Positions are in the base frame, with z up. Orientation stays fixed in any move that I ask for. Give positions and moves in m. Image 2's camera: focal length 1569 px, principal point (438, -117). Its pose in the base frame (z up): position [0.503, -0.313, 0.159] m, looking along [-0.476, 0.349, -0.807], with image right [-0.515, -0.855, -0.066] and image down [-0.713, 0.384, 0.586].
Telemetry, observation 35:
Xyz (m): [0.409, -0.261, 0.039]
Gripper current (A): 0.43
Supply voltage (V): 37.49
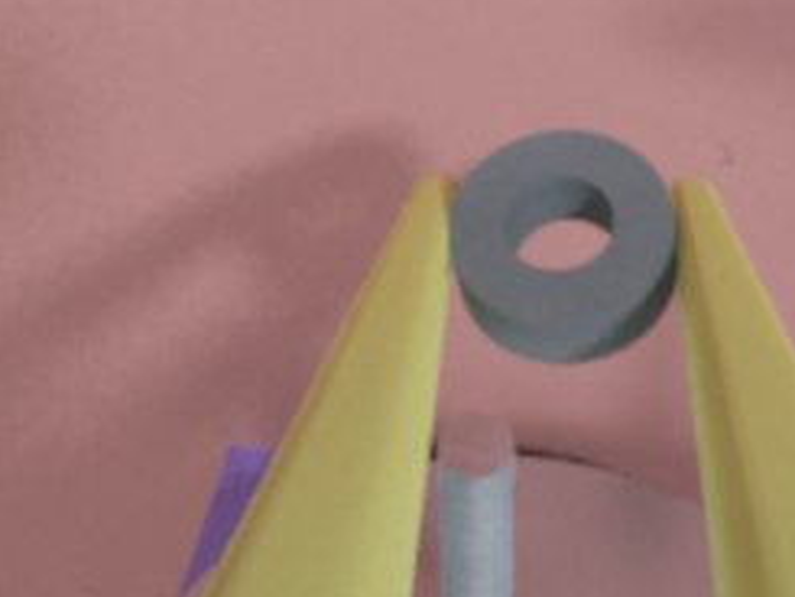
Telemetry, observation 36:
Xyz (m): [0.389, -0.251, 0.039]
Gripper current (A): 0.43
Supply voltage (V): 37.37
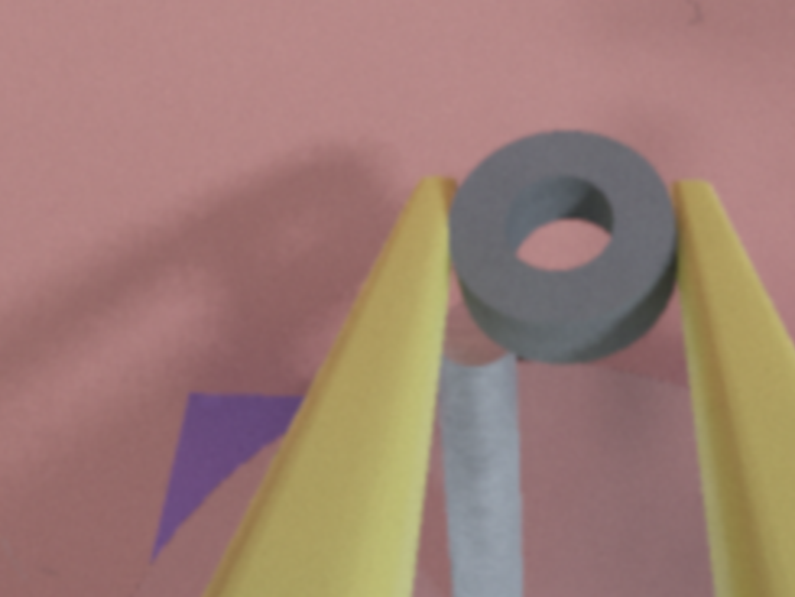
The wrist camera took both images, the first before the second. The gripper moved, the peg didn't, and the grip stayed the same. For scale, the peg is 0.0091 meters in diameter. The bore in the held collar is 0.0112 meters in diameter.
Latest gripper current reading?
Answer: 0.43 A
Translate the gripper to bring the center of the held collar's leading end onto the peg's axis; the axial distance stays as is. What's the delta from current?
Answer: [0.005, 0.009, -0.002]
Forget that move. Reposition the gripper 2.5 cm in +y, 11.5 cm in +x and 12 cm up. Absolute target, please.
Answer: [0.504, -0.226, 0.159]
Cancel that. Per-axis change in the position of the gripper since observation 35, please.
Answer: [-0.020, 0.010, 0.000]
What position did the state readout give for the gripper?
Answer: [0.389, -0.251, 0.039]
